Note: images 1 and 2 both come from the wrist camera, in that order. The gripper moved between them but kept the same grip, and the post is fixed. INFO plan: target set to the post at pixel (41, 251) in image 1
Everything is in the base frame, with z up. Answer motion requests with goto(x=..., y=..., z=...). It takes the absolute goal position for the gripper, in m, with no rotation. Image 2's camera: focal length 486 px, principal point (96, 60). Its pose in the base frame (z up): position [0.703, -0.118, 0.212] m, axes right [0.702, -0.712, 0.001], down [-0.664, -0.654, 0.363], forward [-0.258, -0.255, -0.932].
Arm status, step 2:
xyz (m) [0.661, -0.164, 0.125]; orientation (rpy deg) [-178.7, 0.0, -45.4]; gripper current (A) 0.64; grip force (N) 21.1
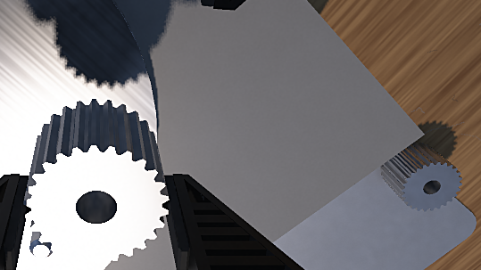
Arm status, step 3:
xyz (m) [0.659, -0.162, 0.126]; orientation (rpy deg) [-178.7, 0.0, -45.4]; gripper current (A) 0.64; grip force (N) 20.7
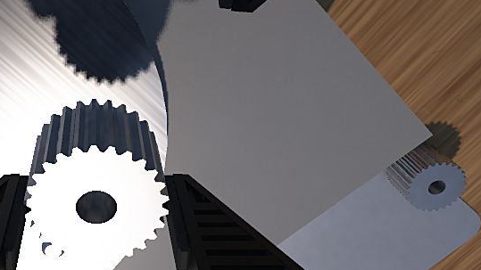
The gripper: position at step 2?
[0.661, -0.164, 0.125]
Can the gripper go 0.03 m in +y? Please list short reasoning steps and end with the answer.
Now at [0.659, -0.162, 0.126]
Move by [0.000, 0.030, 0.000]
x: 0.659 + 0.000 = 0.659
y: -0.162 + 0.030 = -0.132
z: 0.126 + 0.000 = 0.126
=> goto(x=0.659, y=-0.132, z=0.126)
